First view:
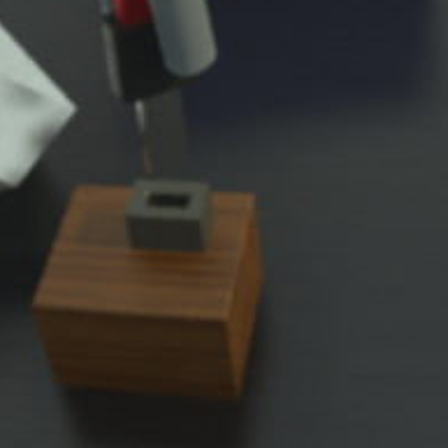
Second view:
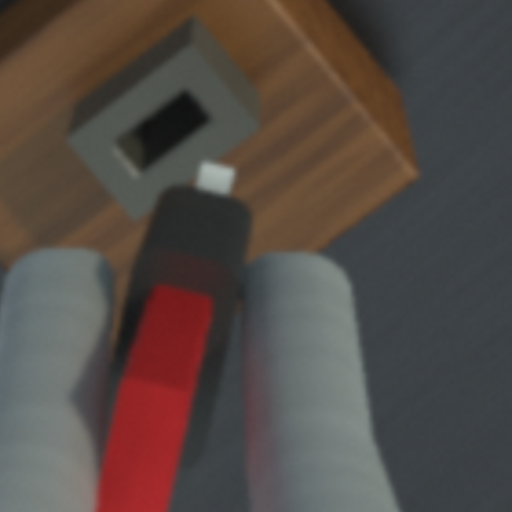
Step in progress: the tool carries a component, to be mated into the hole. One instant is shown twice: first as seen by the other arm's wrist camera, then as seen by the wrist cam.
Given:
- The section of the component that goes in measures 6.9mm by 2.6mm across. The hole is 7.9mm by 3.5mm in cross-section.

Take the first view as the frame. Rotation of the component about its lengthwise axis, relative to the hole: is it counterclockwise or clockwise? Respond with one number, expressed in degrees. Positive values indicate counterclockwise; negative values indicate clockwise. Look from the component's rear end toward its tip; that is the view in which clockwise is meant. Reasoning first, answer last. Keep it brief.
Across its tip, its midline runs from (149, 174) to (185, 160)
Matched to the hole, that would run from (147, 166) to (187, 168)
So it's rolled about 39° counterclockwise
Final answer: 39
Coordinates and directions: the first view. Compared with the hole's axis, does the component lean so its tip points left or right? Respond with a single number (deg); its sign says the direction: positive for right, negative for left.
-2
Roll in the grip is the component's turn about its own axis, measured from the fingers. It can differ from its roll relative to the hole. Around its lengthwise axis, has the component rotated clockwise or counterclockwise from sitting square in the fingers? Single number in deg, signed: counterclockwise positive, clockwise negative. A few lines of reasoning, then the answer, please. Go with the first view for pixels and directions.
Across its tip, its midline runs from (149, 174) to (185, 160)
Square in the fingers, that would run from (151, 176) to (183, 159)
So it's rolled about 11° clockwise
Final answer: -11
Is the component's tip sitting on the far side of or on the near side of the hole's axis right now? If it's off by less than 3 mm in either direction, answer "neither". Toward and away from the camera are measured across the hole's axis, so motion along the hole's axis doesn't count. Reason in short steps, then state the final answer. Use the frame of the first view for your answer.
The first view: tip at (167, 167), hole at (167, 199)
The second view: tip at (209, 205), hole at (162, 133)
Let g be the gap along the axis, d the offset away from the first view's camera, and s the offset to the right in the first view
s ≈ 0.9 mm
In the first view it looks 5.2 mm out along the axis: 0.74 g + 0.67 d = 5.2
In the second view it looks 4.5 mm across the axis (right is positive): -0.9 d + 0.43 s = 4.5
Solving: g = 11.2 mm, d = -4.6 mm
Final answer: near side
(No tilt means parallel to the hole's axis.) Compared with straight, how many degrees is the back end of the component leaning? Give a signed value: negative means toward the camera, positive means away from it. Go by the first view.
+5°
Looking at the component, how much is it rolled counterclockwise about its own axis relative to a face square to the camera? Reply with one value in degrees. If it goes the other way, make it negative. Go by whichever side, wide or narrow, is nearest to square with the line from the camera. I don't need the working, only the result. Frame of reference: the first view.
22
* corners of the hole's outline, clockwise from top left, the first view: (148, 191), (190, 193), (186, 207), (143, 204)
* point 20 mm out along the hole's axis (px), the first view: (152, 111)
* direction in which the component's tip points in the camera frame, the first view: [0.04, 0.79, 0.62]
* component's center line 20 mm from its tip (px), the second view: (184, 300)
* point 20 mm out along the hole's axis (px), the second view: (149, 229)
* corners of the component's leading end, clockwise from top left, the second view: (203, 160), (235, 168), (216, 250), (184, 243)
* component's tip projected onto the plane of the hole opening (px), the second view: (213, 153)
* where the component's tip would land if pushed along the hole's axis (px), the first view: (175, 215)
